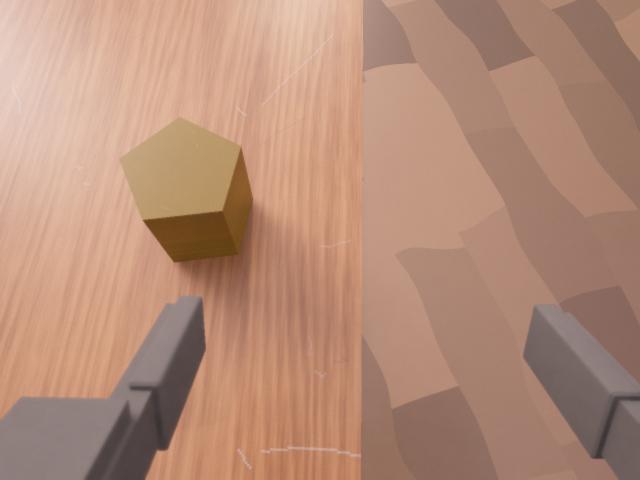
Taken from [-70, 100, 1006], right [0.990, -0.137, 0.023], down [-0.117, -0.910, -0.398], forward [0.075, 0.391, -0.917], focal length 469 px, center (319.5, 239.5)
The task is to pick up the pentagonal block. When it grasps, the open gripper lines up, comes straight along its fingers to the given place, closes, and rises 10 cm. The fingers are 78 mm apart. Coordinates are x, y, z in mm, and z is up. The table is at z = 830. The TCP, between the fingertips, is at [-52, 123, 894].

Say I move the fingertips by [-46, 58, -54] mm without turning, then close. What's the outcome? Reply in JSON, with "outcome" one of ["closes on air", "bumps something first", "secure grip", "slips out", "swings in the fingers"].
{"outcome": "secure grip"}
